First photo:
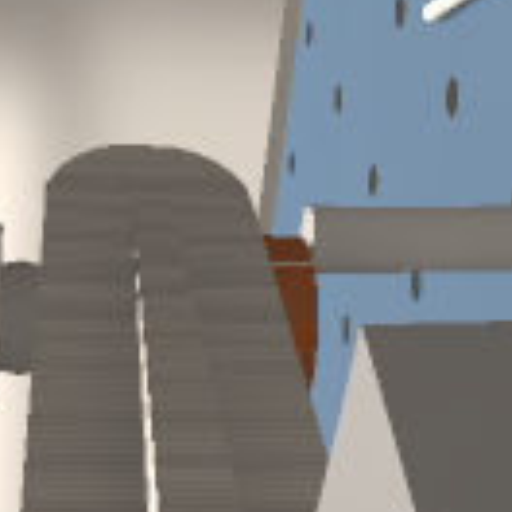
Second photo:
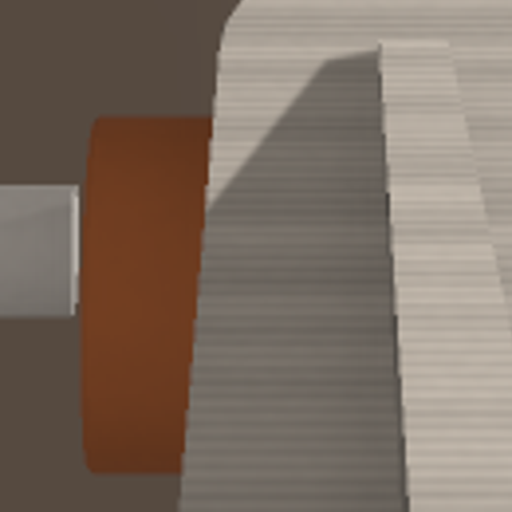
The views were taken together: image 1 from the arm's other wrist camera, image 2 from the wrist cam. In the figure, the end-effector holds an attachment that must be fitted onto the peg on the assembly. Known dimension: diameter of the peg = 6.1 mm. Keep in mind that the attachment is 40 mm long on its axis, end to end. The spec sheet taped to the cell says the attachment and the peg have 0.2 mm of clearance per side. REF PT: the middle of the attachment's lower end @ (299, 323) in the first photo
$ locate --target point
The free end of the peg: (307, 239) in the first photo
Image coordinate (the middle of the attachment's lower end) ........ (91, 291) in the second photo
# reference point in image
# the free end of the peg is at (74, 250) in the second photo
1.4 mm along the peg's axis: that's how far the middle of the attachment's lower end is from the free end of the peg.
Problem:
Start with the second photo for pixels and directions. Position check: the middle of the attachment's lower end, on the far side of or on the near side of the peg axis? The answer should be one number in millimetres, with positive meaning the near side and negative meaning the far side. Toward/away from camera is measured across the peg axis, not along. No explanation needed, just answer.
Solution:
+8.2
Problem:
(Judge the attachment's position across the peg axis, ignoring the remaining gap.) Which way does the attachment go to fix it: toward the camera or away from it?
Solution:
Away from the camera, 8.2 mm.
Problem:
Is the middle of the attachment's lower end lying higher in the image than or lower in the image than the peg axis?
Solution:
Lower
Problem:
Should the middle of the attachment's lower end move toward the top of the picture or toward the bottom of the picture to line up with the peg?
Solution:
Up
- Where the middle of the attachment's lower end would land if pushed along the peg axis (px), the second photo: (61, 291)
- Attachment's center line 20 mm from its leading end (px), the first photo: (70, 319)
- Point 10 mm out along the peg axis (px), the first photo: (198, 237)
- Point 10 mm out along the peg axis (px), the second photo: (279, 250)
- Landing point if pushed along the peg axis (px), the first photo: (314, 323)
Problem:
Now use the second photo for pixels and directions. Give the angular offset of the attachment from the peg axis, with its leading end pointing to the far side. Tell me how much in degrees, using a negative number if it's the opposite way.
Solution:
-0.1
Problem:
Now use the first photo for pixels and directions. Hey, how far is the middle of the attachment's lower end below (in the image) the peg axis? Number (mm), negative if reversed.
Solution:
+7.5
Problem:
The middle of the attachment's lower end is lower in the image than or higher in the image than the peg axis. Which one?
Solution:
Lower
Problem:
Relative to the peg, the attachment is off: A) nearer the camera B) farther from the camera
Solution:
A
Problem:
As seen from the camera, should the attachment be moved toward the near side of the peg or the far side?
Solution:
far
